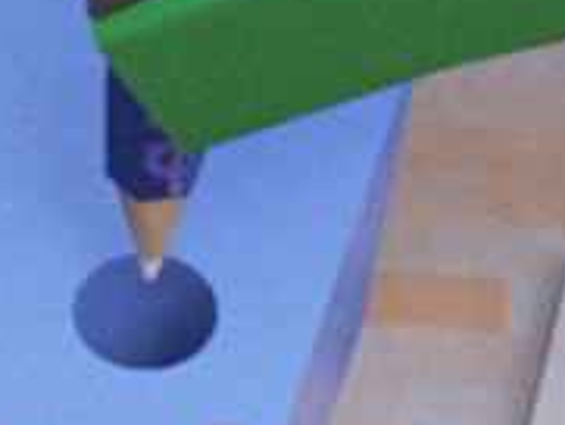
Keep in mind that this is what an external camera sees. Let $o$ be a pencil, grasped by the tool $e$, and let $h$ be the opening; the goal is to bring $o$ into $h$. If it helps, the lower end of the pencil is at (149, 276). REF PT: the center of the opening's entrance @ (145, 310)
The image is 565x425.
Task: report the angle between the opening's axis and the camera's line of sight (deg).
37
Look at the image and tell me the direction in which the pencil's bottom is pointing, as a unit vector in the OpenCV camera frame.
[0.03, 0.52, 0.85]
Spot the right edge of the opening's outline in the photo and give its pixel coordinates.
(218, 313)
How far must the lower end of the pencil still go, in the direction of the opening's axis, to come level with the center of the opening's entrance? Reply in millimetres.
6.6 mm
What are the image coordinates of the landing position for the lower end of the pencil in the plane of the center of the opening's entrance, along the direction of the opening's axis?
(148, 311)
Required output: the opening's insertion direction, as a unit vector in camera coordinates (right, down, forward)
[0.03, 0.52, 0.85]
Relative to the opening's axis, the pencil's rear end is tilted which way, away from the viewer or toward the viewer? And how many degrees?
0°
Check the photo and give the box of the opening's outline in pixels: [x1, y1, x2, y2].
[72, 253, 218, 370]
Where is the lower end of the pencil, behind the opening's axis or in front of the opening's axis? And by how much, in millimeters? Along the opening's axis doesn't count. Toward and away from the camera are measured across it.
0.1 mm in front
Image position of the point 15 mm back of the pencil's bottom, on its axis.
(153, 189)
